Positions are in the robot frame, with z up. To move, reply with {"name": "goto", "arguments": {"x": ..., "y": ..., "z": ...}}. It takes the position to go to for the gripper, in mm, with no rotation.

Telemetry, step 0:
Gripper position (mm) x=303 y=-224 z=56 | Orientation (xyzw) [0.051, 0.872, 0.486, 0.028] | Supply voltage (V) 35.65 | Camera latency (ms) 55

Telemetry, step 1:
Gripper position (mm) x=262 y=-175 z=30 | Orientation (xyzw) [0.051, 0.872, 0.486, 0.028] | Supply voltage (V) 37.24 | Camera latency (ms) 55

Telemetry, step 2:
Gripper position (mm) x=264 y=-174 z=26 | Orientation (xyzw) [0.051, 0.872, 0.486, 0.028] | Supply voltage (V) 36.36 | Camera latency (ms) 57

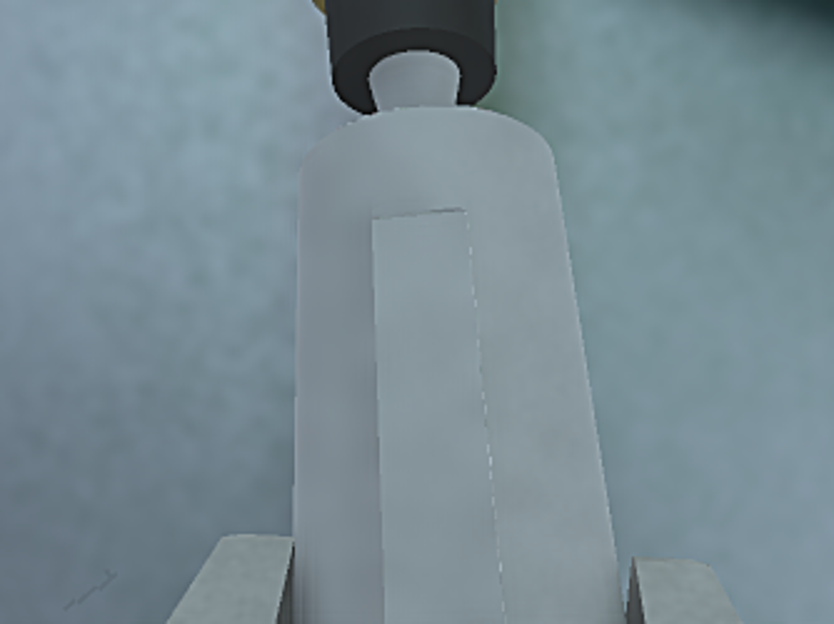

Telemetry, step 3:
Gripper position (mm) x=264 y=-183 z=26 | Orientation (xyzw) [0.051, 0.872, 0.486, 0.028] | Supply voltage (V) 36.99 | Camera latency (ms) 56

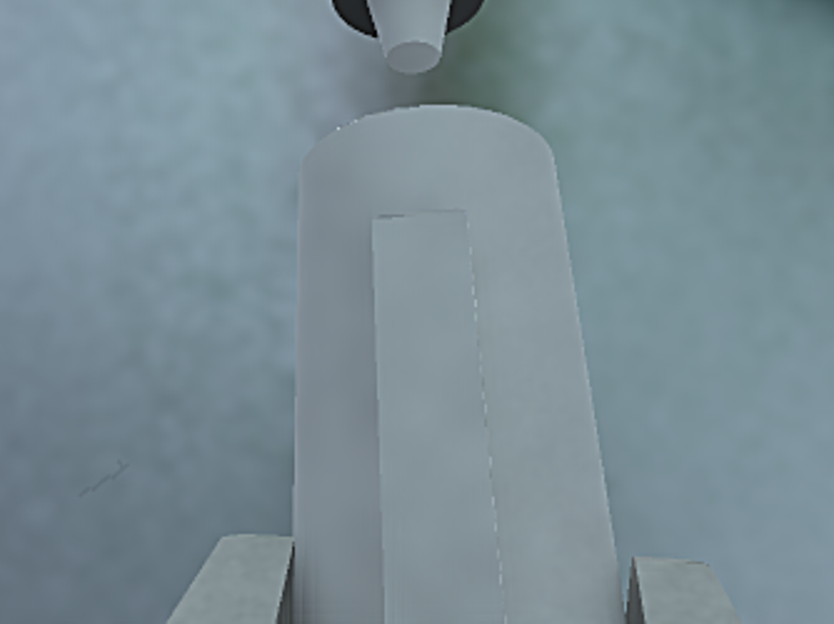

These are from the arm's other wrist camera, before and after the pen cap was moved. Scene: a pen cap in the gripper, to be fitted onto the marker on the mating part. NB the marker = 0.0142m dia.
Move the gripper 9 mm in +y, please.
{"name": "goto", "arguments": {"x": 264, "y": -174, "z": 26}}

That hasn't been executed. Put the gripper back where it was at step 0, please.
{"name": "goto", "arguments": {"x": 303, "y": -224, "z": 56}}
